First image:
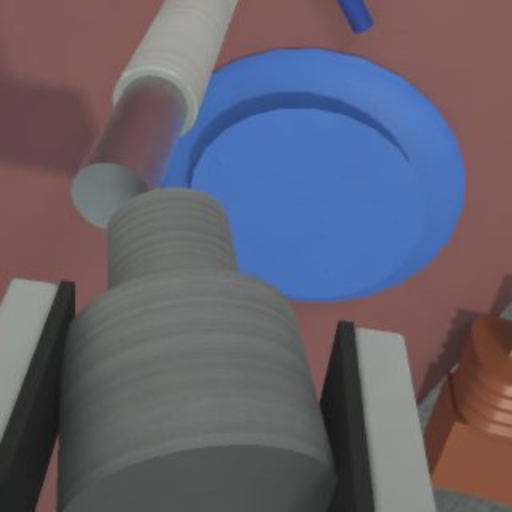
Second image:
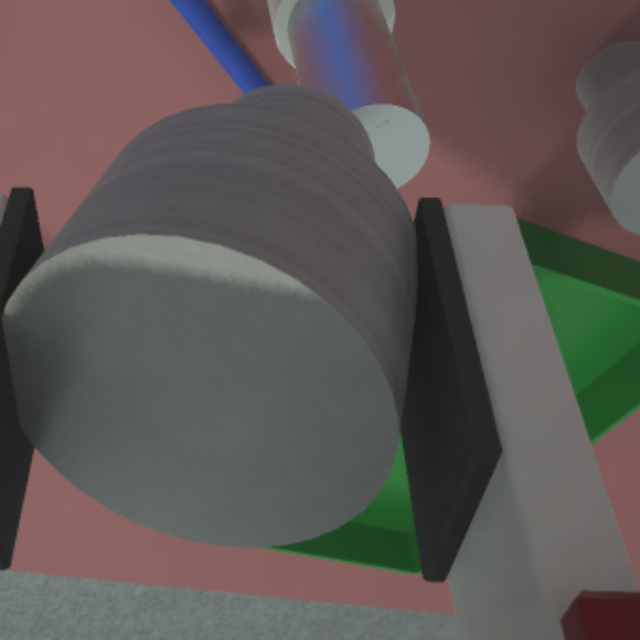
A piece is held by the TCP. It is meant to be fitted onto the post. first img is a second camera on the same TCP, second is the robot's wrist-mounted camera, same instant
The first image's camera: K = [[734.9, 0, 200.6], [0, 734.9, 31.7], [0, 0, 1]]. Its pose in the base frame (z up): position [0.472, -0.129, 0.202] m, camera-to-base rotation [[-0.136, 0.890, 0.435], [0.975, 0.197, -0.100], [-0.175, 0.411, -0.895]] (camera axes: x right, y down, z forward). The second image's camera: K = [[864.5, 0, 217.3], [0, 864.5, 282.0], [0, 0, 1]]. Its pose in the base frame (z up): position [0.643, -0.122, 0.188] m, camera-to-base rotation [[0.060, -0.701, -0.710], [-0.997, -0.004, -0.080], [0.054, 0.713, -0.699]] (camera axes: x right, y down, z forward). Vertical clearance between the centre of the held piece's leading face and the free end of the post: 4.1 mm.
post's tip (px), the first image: (111, 198)
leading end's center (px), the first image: (167, 229)
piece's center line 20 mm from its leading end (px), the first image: (178, 320)
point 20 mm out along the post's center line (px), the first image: (79, 267)
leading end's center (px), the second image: (290, 163)
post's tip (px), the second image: (372, 152)
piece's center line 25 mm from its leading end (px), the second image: (249, 261)
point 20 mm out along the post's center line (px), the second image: (399, 246)
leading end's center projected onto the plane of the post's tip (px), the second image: (287, 145)
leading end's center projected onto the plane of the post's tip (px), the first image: (172, 216)
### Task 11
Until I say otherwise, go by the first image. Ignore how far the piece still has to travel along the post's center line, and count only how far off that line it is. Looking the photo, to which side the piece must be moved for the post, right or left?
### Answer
Left
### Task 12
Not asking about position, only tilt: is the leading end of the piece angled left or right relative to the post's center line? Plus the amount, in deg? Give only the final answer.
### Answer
20 degrees left
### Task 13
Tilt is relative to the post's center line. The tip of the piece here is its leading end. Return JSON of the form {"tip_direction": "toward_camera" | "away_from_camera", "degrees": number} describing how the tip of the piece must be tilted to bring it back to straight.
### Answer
{"tip_direction": "away_from_camera", "degrees": 4}
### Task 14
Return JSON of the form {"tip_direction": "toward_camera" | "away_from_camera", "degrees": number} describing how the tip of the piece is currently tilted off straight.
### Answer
{"tip_direction": "toward_camera", "degrees": 4}
